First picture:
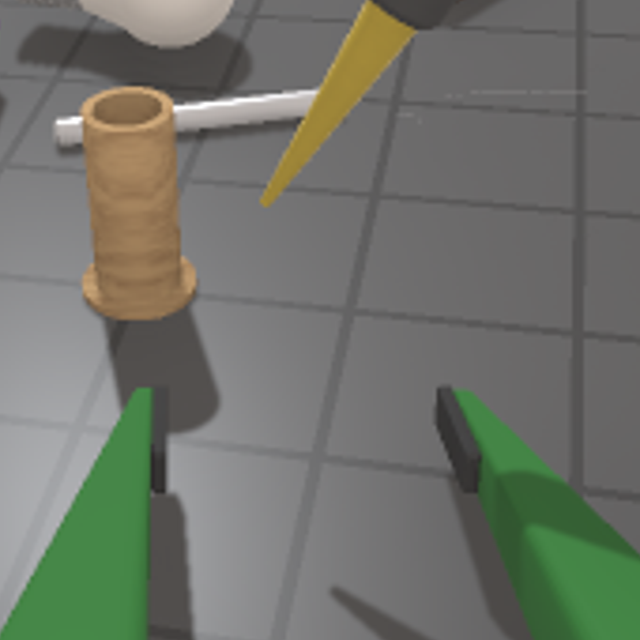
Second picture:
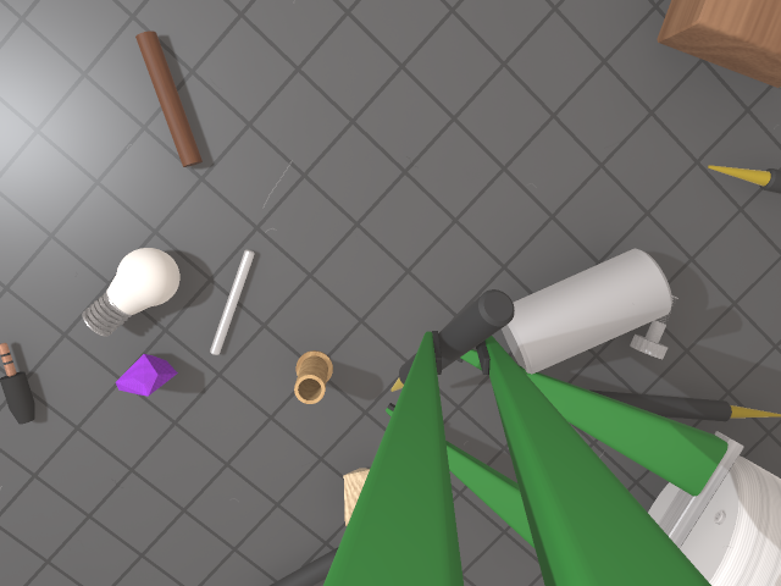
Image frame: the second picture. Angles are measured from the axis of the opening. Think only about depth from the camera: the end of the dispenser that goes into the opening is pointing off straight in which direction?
Away from the camera

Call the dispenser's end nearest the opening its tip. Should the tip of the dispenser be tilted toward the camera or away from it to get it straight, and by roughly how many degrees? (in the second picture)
Toward the camera, 30.9°

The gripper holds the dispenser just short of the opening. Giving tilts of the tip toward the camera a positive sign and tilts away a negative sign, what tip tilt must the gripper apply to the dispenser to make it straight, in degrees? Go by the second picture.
+30.9°

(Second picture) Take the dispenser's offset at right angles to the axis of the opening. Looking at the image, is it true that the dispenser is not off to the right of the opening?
No

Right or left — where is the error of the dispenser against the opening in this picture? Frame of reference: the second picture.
Right

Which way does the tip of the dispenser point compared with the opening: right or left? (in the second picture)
Left

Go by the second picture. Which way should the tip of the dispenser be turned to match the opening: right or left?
Right

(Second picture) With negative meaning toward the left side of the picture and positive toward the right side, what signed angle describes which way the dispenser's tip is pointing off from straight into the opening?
-10.6°
